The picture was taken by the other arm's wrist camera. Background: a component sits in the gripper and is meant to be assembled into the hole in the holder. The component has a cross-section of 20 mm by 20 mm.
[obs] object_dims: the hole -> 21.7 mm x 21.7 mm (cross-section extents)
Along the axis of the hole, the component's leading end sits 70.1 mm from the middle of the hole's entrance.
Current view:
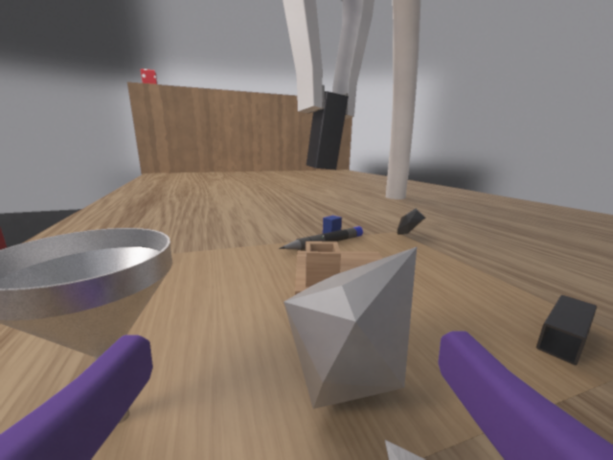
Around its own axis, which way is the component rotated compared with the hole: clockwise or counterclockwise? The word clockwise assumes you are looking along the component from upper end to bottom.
Counterclockwise
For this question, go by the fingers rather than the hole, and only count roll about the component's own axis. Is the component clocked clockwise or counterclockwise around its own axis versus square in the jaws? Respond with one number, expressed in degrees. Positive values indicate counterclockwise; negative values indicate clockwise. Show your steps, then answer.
Across its bottom, its midline runs from (310, 166) to (331, 168)
Square in the fingers, that would run from (311, 167) to (329, 168)
So it's rolled about 14° clockwise
Final answer: -14
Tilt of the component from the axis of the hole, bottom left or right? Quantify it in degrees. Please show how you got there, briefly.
Bottom at (320, 167)
50 mm back along its center line: (330, 103)
If it were straight, that would be at (322, 103)
The difference has a component of 7.6 px right
At about 1.27 px/mm, that's 7.6 / 1.27 = 6.0 mm
Its upper end leans asin(6.0 / 50) = 7° that way, so its bottom points left
Final answer: Left, 7 deg
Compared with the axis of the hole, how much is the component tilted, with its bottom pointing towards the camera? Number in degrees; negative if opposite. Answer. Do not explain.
0
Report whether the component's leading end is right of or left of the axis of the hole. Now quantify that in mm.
Left, 3.9 mm
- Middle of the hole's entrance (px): (322, 247)
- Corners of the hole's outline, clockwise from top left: (310, 243), (333, 243), (335, 251), (310, 251)
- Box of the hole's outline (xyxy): [310, 243, 335, 251]
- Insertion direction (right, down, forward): [-0.01, 0.96, 0.29]
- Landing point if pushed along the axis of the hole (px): (318, 246)
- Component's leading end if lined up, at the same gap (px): (325, 168)
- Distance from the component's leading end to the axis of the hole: 4.6 mm
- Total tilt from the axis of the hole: 7 deg
